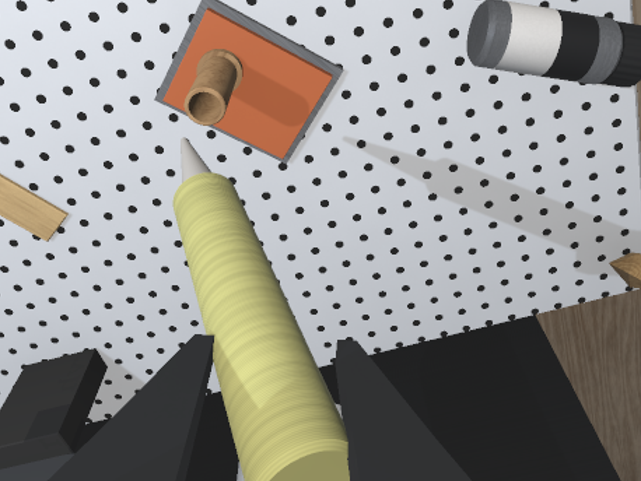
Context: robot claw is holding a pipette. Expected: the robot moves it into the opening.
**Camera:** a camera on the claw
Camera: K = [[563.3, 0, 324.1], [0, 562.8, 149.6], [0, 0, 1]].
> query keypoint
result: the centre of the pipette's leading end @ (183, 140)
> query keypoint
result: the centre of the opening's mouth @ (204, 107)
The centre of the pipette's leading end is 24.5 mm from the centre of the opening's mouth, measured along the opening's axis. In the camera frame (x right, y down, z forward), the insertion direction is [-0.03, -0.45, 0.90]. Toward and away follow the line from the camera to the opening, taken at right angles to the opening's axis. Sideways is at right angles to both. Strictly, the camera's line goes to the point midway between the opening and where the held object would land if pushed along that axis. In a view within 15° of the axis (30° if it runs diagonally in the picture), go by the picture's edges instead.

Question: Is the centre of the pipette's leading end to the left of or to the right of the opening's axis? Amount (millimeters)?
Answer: left, 2 mm
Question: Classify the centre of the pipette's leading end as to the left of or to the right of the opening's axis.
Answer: left
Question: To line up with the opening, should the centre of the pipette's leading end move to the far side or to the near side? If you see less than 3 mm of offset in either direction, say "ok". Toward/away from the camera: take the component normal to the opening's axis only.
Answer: ok
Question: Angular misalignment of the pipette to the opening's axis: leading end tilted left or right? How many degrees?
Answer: left, 18 degrees
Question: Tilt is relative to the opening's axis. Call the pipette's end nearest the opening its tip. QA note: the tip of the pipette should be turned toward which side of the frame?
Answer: Right
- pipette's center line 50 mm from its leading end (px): (215, 229)
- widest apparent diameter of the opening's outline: 33 px
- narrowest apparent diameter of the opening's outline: 30 px
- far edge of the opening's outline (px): (198, 120)
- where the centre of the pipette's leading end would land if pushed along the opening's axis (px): (197, 110)
